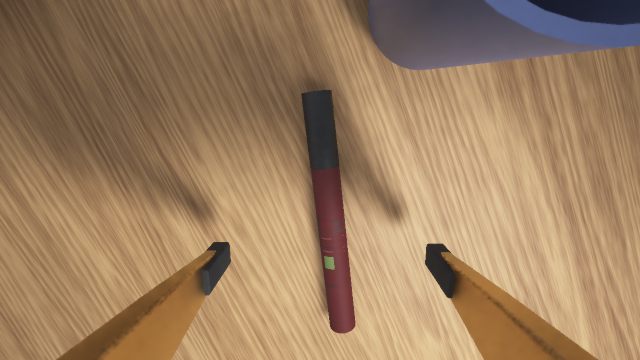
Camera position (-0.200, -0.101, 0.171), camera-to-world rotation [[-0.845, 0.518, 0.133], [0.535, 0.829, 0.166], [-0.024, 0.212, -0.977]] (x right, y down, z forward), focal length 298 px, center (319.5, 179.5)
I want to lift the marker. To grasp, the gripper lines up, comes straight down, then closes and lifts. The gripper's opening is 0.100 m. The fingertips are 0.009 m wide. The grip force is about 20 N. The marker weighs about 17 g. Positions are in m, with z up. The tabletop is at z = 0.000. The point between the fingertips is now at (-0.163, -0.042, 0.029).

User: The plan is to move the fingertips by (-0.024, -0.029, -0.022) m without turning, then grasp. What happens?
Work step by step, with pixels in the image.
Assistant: Open fingertips: (246, 174) and (426, 174)
Their height above the table: 0.007 m
Way in: clear.
The fingers overlap it by 0.009 m from their tips.
Width at the pads: 0.016 m
Once gripped, the pads press on it head-on.
Weight: about 17 g
Center of mass: (330, 217), 0.027 m horizontally from the middle of where it's gripped
The pads can hold that.
Answer: It's held firmly, and lifts cleanly.

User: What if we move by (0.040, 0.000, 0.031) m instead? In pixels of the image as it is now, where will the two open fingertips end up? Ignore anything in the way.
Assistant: (133, 329) and (365, 333)
